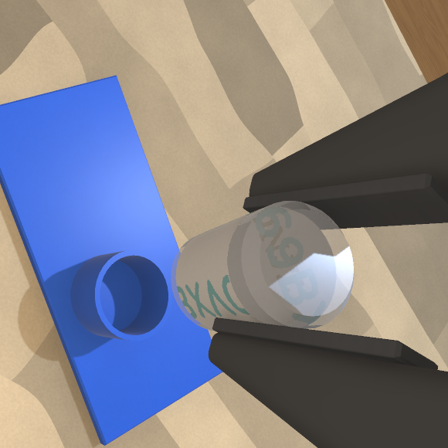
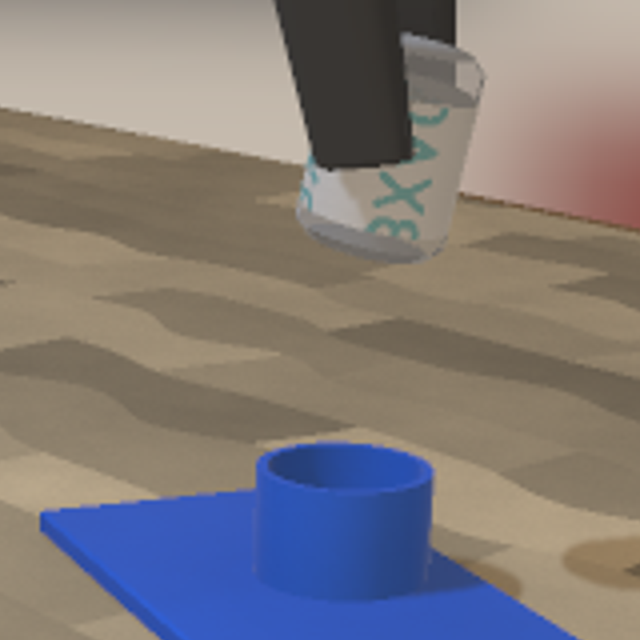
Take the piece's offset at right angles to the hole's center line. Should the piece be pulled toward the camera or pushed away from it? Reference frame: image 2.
pushed
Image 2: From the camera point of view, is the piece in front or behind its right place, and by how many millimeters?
In front, 2.5 mm
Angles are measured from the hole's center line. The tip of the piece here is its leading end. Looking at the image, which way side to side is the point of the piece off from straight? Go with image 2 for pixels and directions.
Left
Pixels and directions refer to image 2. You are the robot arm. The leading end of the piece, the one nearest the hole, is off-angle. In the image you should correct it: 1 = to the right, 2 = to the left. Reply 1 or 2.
1
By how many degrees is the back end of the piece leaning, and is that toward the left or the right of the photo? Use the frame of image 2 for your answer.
10°, toward the right.
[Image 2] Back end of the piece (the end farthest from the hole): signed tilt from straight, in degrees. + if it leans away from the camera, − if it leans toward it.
-4°
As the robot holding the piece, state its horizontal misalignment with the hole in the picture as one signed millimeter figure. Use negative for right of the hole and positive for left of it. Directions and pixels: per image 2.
-1.7 mm
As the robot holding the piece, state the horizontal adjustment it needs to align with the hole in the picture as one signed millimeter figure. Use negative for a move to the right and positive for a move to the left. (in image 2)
+1.7 mm
